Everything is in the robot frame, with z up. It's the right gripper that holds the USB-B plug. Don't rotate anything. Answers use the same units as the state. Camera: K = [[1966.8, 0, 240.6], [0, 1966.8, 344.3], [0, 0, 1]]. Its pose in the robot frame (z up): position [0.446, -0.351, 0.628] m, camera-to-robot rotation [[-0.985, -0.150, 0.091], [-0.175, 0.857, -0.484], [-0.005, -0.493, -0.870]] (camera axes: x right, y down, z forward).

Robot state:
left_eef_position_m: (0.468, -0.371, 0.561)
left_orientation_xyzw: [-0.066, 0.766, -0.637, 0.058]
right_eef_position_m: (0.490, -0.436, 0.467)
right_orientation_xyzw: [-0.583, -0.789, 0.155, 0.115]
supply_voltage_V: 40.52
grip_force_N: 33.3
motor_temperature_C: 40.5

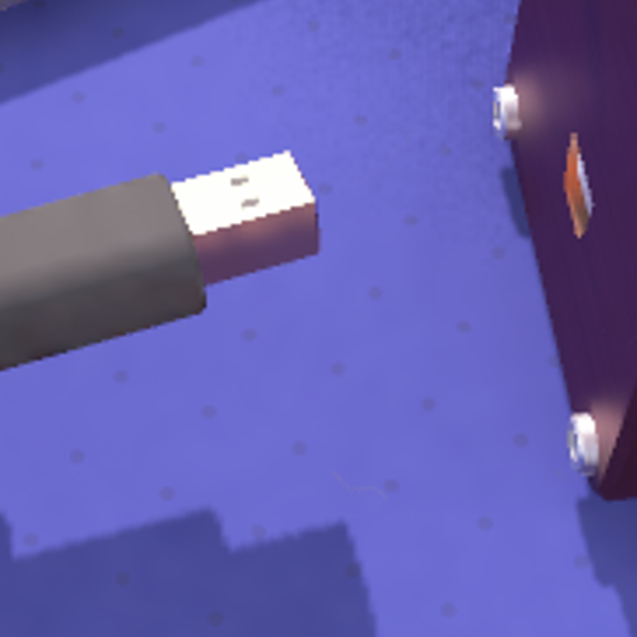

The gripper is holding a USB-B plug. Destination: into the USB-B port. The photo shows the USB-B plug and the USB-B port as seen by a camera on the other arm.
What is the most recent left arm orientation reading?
[-0.066, 0.766, -0.637, 0.058]
